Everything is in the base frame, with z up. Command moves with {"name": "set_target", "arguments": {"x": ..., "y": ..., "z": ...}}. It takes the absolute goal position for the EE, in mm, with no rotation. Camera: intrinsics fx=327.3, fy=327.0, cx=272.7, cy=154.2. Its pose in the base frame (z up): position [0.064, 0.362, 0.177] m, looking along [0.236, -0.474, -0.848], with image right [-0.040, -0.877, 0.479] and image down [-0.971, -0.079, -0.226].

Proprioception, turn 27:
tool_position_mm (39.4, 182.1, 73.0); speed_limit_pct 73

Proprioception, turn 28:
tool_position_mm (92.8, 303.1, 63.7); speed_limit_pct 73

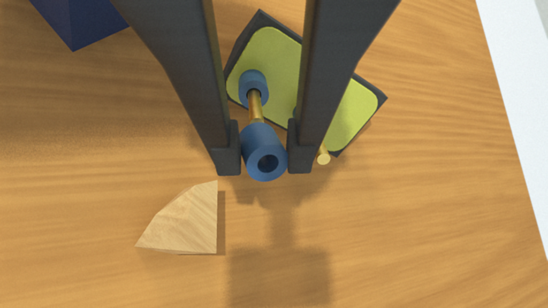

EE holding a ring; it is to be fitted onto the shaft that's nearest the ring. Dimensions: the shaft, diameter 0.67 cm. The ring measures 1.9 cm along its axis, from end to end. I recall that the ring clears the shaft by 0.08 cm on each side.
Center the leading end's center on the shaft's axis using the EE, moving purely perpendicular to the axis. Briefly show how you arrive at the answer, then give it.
Now at (92.8, 303.1, 63.7)
Move by (0.0, -0.8, 0.4)
x: 92.8 + 0.0 = 92.8
y: 303.1 - 0.8 = 302.3
z: 63.7 + 0.4 = 64.1
=> {"name": "set_target", "arguments": {"x": 92.8, "y": 302.3, "z": 64.1}}
